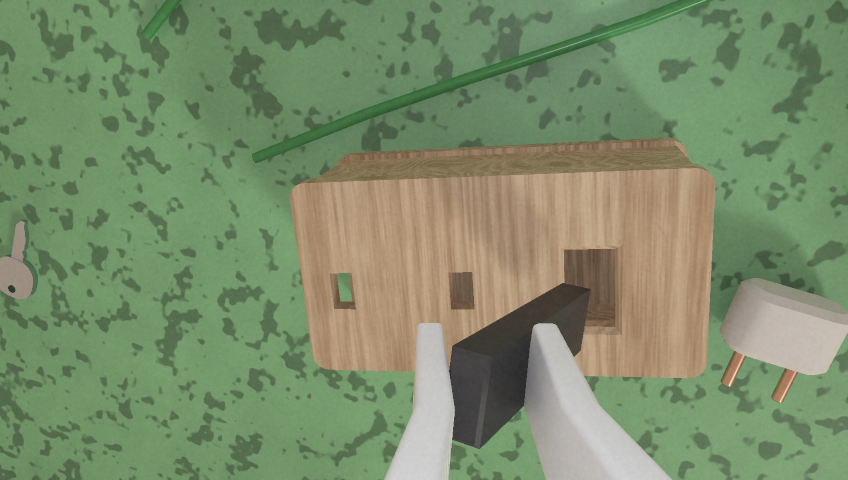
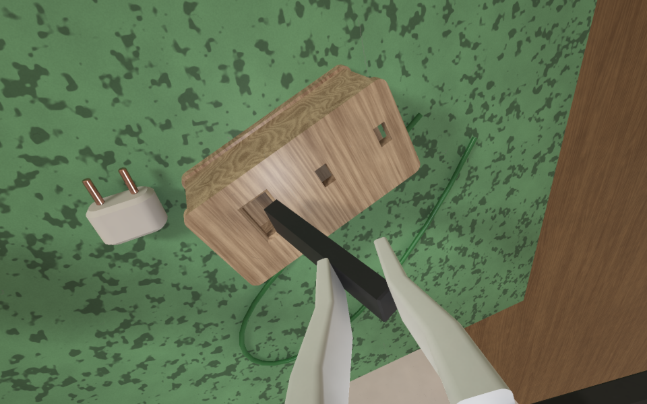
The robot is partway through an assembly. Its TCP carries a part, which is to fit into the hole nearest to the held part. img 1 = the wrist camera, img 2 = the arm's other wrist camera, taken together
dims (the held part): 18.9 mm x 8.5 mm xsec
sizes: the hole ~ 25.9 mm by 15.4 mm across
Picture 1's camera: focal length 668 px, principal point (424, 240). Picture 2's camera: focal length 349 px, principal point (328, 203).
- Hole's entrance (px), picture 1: (590, 290)
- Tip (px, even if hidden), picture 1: (572, 316)
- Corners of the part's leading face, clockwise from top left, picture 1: (565, 285), (588, 290), (579, 346), (557, 340)
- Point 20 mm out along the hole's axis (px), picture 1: (592, 317)
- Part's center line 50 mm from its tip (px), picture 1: (515, 359)
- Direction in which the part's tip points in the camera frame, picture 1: [0.46, -0.10, 0.88]
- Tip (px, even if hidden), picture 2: (275, 215)
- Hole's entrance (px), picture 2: (267, 217)
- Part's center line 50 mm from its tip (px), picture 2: (338, 265)
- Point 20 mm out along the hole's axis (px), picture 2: (276, 236)
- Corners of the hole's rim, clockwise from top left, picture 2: (242, 210), (265, 193), (290, 223), (269, 239)
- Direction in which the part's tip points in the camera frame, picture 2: [-0.65, -0.42, 0.64]
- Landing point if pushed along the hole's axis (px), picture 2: (271, 206)
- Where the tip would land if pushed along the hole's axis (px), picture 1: (572, 303)
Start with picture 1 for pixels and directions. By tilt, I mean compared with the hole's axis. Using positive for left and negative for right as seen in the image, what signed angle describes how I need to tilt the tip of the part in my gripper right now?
15°
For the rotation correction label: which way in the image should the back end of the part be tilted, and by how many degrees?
Right, 15°
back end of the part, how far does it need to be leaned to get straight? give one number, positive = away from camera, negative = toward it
+13°
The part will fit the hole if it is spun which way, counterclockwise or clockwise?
counterclockwise
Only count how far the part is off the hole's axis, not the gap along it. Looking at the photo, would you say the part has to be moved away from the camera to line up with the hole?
No
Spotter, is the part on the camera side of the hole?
No
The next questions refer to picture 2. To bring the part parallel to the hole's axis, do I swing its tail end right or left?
Left
